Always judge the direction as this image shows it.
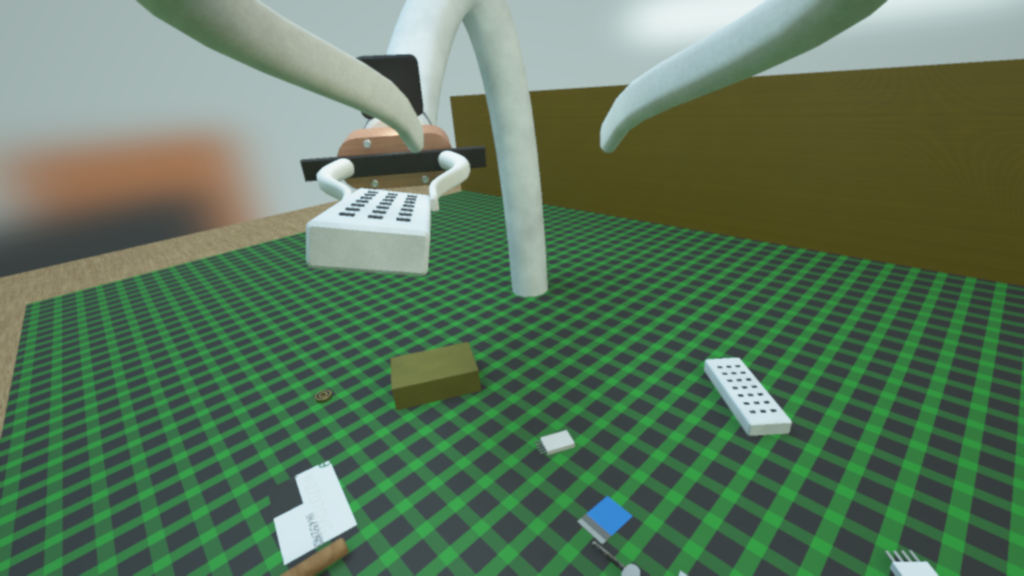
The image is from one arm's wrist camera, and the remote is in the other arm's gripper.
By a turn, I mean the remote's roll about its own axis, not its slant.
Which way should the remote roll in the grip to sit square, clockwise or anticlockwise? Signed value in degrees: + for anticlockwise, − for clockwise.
+11
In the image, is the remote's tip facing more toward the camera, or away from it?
toward
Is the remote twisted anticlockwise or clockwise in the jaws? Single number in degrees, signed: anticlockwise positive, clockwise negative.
-11
